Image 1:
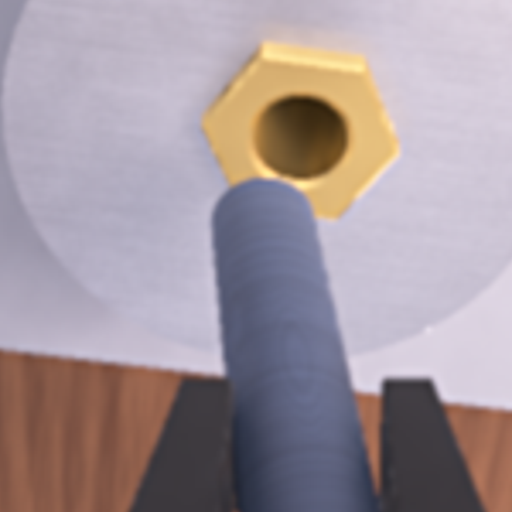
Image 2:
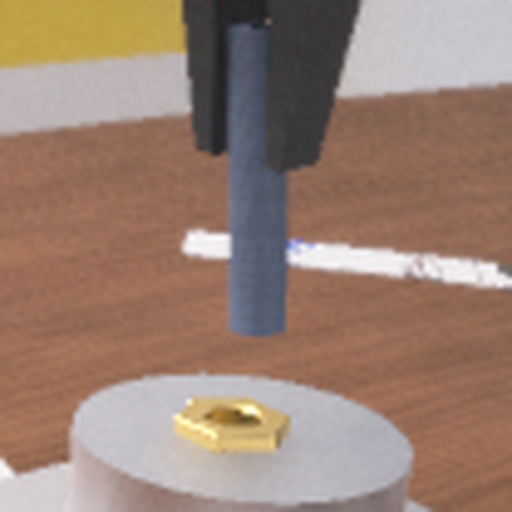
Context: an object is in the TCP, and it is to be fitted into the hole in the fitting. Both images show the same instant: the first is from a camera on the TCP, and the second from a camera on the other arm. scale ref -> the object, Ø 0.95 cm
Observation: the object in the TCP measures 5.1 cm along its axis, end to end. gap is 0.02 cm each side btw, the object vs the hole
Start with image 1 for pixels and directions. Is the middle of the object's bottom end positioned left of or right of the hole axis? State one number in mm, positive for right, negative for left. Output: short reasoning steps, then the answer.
Tip at [262, 222], hole at [300, 141]
Gap along the axis ≈ 16.9 mm
Pushed straight in, it lands at [267, 138]
Its miss has a component of 33.3 px left
Scale that way ≈ 9.79 px/mm
Offset = 33.3 / 9.79 = 3.4 mm
Answer: -3.4
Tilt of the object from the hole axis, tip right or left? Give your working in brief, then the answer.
Tip at [262, 222]
30 mm back along its center line: [296, 434]
If it were straight, that would be at [250, 436]
The difference has a component of 45.4 px right
At about 13.96 px/mm, that's 45.4 / 13.96 = 3.3 mm
Its back end leans asin(3.3 / 30) = 6° that way, so its tip points left
Answer: Left
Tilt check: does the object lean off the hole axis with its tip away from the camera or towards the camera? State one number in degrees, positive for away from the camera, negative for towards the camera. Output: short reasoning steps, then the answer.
Tip at [262, 222]
30 mm back along its center line: [296, 434]
If it were straight, that would be at [250, 436]
The difference has a component of 1.9 px towards the camera
At about 10.83 px/mm, that's 1.9 / 10.83 = 0.2 mm
Its back end leans asin(0.2 / 30) = 0° that way
Answer: 0
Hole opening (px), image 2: [233, 415]
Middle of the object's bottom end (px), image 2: [257, 329]
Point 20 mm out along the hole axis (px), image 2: [244, 305]
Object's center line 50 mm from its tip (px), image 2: [257, 31]
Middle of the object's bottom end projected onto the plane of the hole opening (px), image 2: [248, 421]
